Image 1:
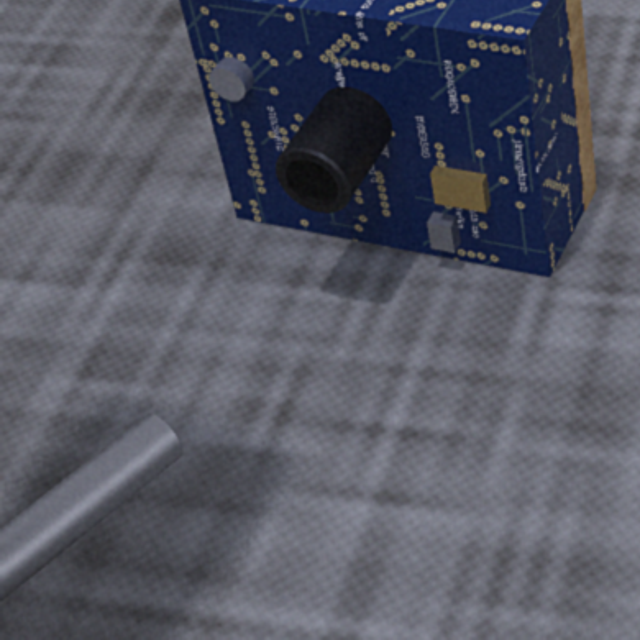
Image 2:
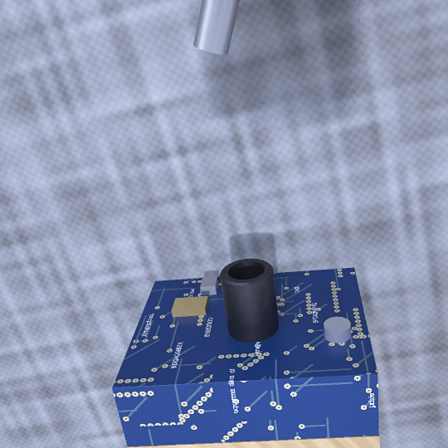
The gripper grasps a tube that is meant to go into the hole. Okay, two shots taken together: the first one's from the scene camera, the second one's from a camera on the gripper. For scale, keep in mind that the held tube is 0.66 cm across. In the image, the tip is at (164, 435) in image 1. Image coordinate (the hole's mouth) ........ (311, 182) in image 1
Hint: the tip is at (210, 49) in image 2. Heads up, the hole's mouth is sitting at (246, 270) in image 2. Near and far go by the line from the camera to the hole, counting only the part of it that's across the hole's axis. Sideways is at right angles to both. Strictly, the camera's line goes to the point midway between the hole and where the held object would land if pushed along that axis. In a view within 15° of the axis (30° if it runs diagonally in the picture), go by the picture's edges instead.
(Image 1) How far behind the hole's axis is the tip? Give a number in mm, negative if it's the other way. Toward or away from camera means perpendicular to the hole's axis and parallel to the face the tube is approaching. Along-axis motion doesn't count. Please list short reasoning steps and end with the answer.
Image 1: tip at (164, 435), hole at (311, 182)
Image 2: tip at (210, 49), hole at (246, 270)
Let g be the gap along the axis, d the offset away from image 1's camera, and s the offset to the right in image 1
s ≈ 2.9 mm
In image 1 it looks 35.2 mm out along the axis: 0.76 g + 0.65 d - 0.01 s = 35.2
In image 2 it looks -1.5 mm across the axis (right is positive): 0.66 d - 0.75 s = -1.5
Solving: g = 45.5 mm, d = 1.0 mm
Answer: 1.0

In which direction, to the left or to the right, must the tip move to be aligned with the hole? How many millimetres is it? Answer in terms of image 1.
left, 2.9 mm

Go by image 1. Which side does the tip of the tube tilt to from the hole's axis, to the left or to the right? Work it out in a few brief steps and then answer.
Tip at (164, 435)
20 mm back along its center line: (31, 540)
If it were straight, that would be at (77, 563)
The difference has a component of 50.7 px to the left
At about 8.87 px/mm, that's 50.7 / 8.87 = 5.7 mm
Its back end leans asin(5.7 / 20) = 17° that way, so its tip points to the right
Answer: right

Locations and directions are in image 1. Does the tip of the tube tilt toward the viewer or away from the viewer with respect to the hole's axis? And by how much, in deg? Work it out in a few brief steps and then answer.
If it were straight, the tube would be seen about 59° from end-on
It's seen about 71° from end-on
Its back end leans 71 - 59 = 12° away from the viewer, so its tip points toward the viewer
Answer: toward, 12 deg

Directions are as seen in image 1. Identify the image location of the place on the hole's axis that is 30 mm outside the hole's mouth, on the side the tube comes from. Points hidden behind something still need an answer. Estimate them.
(208, 330)

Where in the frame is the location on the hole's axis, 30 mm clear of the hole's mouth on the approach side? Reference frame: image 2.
(229, 133)

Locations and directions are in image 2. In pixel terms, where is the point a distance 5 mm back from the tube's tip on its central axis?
(216, 21)

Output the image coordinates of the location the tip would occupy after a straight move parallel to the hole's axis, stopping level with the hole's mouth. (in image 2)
(238, 265)

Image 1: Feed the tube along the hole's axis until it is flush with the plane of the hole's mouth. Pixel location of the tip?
(326, 198)

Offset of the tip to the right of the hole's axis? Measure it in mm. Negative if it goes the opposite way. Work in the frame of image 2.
-1.5

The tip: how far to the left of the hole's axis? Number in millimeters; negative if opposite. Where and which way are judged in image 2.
1.5
